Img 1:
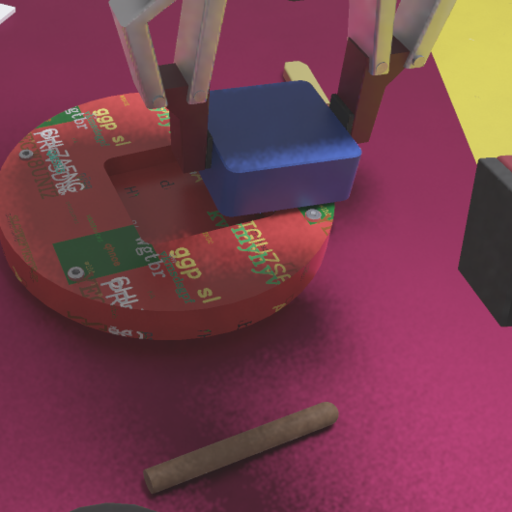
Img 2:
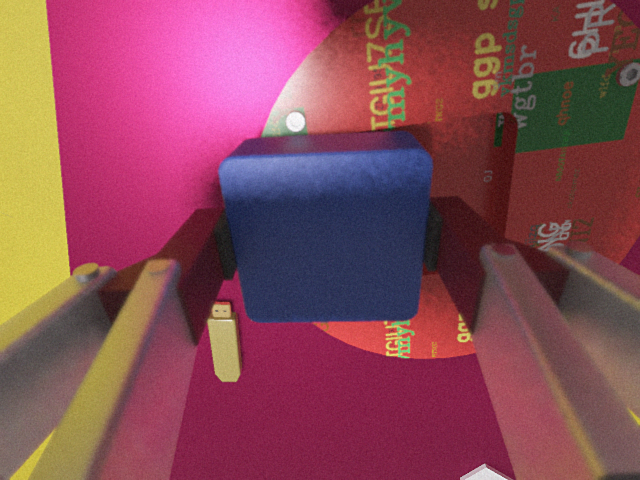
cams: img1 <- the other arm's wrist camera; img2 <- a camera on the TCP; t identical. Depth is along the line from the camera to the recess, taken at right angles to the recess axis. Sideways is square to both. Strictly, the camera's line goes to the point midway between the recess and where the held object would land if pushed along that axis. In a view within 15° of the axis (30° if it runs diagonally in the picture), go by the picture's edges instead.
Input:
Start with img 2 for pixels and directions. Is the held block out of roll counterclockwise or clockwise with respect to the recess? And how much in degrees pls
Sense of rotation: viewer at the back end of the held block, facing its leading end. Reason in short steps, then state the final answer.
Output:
Across its leading end, its midline runs from (251, 218) to (409, 213)
Matched to the recess, that would run from (252, 224) to (409, 207)
So it's rolled about 5° clockwise
Answer: 5° clockwise

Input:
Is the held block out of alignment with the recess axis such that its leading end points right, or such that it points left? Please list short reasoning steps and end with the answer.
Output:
Leading end at (329, 216)
20 mm back along its center line: (327, 245)
If it were straight, that would be at (330, 244)
The difference has a component of 2.8 px left
At about 3.42 px/mm, that's 2.8 / 3.42 = 0.8 mm
Its back end leans asin(0.8 / 20) = 2° that way, so its leading end points right
Answer: right

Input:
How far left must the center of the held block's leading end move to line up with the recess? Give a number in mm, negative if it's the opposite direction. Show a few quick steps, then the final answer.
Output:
Leading end at (329, 216), recess at (425, 207)
Gap along the axis ≈ 2.4 mm
Pushed straight in, it lands at (328, 213)
Its miss has a component of 93.1 px left
Scale that way ≈ 2.96 px/mm
Offset = 93.1 / 2.96 = 31.5 mm
Answer: -31.5
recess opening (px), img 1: (186, 186)
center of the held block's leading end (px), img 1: (263, 167)
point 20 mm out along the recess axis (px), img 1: (189, 146)
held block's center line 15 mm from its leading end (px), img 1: (268, 137)
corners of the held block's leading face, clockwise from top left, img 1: (182, 138), (297, 123), (351, 199), (223, 218)
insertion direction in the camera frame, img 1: [0.02, 0.71, 0.70]
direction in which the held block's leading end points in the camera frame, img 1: [-0.02, 0.72, 0.70]
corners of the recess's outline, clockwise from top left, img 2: (334, 135), (520, 109), (501, 266), (351, 283)
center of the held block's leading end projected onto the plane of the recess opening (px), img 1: (262, 172)

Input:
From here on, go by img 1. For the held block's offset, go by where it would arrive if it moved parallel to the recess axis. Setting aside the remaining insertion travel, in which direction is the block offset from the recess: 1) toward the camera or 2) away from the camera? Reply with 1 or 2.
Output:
2

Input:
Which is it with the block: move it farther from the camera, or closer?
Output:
Move it closer to the camera, 13.4 mm.

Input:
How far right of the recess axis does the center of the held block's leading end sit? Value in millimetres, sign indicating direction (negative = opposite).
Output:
30.2

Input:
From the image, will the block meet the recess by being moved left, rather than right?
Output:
Yes
